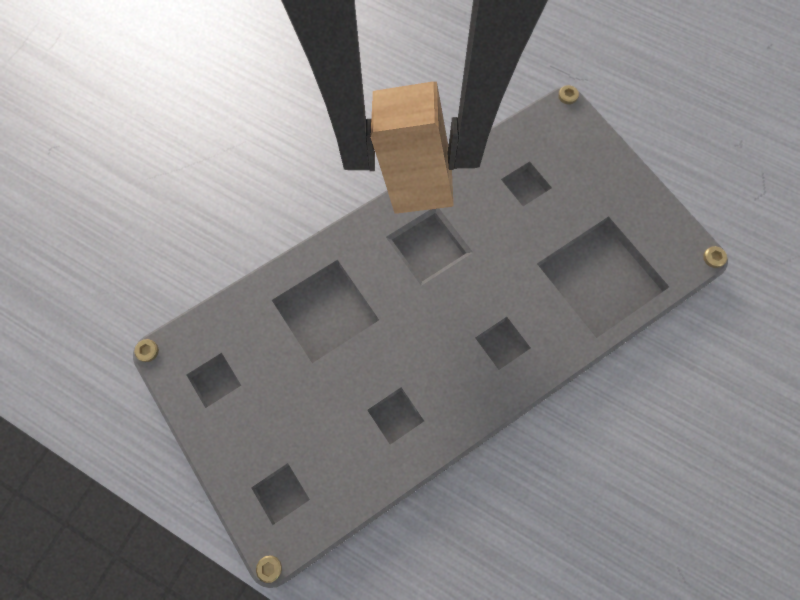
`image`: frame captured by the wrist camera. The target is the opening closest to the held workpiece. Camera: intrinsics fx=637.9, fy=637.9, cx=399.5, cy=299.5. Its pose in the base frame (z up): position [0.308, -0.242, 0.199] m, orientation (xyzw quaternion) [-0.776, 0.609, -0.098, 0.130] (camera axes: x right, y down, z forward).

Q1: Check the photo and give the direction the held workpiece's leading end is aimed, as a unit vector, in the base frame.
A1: [-0.18, -0.24, -0.95]
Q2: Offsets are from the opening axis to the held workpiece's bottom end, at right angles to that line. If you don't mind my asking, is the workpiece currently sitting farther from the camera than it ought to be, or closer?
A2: farther
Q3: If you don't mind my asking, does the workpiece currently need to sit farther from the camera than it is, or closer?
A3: closer
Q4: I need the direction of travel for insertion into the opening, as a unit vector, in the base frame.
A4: [0.00, 0.00, -1.00]
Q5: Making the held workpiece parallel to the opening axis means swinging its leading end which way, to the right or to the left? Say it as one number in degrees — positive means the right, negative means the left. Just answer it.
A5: -12
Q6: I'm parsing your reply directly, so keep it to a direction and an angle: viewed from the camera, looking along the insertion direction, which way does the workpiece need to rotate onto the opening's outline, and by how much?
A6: counterclockwise 33°
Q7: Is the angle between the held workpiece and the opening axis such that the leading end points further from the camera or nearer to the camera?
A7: Nearer
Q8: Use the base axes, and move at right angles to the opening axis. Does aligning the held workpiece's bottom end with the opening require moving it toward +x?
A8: No
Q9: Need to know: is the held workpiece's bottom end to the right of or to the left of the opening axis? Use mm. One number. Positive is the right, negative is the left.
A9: -2.8
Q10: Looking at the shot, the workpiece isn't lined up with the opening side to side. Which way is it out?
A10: Left
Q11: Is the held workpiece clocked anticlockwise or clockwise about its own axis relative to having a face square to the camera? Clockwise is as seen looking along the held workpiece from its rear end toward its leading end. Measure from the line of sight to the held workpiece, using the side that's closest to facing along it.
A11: Clockwise
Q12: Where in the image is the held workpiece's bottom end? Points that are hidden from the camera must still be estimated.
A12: (424, 189)
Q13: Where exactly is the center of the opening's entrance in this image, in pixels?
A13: (429, 244)
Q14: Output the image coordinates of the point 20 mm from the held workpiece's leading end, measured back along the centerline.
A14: (411, 137)
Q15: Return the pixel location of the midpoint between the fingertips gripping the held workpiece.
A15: (411, 162)
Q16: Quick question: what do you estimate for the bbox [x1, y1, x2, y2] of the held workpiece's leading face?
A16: [398, 166, 451, 213]
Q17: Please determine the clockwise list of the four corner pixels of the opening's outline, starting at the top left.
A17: (391, 238), (435, 210), (467, 251), (422, 279)
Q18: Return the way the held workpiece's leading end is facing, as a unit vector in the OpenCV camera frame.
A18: [0.19, 0.53, 0.83]
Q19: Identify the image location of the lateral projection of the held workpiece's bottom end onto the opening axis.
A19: (433, 200)
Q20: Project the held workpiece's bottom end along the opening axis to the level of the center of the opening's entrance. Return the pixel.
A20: (421, 234)
